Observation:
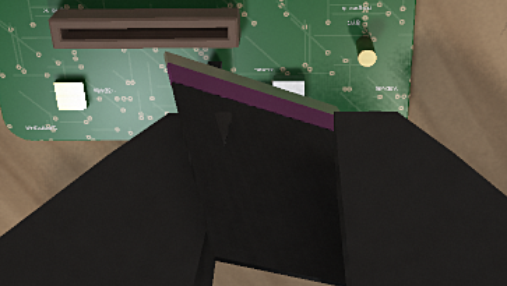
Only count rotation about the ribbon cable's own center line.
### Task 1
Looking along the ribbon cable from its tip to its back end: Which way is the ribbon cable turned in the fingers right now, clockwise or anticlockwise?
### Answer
anticlockwise
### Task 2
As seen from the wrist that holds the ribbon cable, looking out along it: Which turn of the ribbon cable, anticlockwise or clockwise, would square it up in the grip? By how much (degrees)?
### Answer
anticlockwise, 25°
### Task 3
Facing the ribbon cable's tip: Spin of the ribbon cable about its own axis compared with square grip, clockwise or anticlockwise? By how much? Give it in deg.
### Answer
anticlockwise, 25°
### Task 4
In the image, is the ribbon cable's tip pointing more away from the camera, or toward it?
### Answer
away
